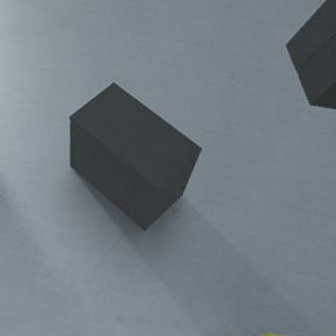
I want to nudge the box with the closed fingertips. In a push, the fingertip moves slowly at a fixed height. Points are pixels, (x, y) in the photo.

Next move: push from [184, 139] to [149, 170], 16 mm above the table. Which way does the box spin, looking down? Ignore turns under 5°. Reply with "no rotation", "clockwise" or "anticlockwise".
clockwise
